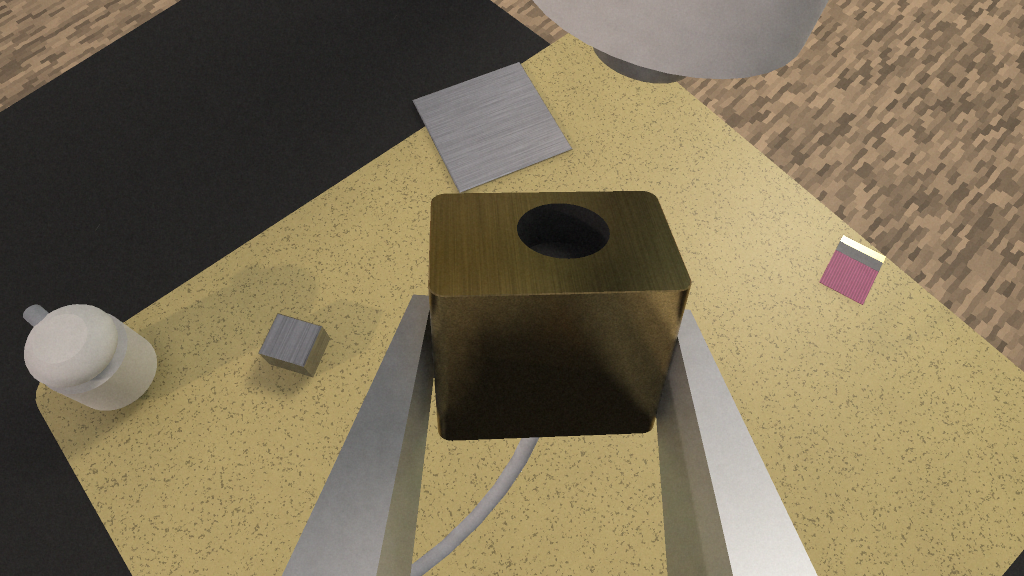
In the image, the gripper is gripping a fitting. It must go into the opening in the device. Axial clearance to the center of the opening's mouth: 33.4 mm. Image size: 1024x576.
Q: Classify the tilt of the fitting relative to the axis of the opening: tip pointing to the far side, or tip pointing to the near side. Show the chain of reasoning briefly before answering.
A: If it were straight, the fitting would be seen about 69° from end-on
It's seen about 60° from end-on
Its tail end leans 69 - 60 = 9° to the near side, so its tip points to the far side
Final answer: Far side
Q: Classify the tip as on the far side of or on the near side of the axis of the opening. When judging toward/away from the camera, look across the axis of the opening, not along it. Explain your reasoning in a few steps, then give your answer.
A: Tip at [643, 51], opening at [563, 229]
Gap along the axis ≈ 33.4 mm
Pushed straight in, it lands at [612, 245]
Its miss has a component of 10.4 px to the near side
Scale that way ≈ 3.51 px/mm
Offset = 10.4 / 3.51 = 3.0 mm
Final answer: Near side
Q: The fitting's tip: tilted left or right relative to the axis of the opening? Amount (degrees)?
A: Left, 9°
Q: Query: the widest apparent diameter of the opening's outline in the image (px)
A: 93 px
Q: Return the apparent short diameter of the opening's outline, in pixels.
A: 55 px
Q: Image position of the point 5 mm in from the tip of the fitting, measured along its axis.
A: [654, 17]
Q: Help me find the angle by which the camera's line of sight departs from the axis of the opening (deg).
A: 54°
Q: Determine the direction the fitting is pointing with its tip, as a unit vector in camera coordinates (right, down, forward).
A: [-0.15, 0.61, 0.78]
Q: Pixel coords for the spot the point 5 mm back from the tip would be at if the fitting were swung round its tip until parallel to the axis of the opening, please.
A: [649, 14]
